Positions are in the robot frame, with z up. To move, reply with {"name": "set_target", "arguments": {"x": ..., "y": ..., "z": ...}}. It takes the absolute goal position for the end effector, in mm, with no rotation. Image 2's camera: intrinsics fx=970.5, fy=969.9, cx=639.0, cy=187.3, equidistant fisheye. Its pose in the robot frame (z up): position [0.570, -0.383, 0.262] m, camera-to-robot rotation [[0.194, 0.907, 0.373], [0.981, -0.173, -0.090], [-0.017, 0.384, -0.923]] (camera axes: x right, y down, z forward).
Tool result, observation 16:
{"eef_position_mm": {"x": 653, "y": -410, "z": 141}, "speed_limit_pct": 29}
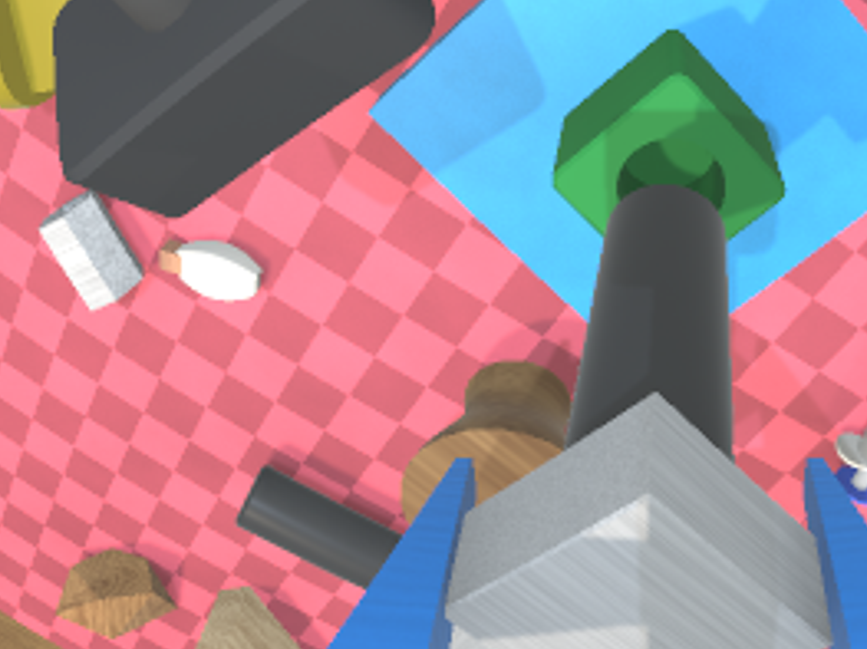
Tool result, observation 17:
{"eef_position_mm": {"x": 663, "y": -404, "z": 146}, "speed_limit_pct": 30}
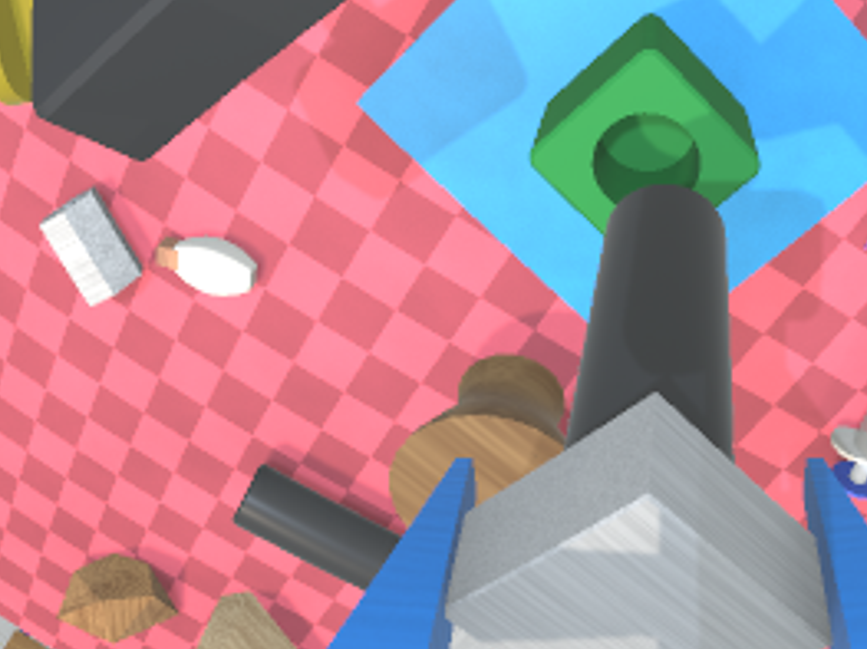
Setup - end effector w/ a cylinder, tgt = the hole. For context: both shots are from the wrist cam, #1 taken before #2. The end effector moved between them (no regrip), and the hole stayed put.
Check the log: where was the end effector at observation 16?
{"x": 653, "y": -410, "z": 141}
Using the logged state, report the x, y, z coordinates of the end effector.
{"x": 663, "y": -404, "z": 146}
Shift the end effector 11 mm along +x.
{"name": "set_target", "arguments": {"x": 674, "y": -404, "z": 146}}
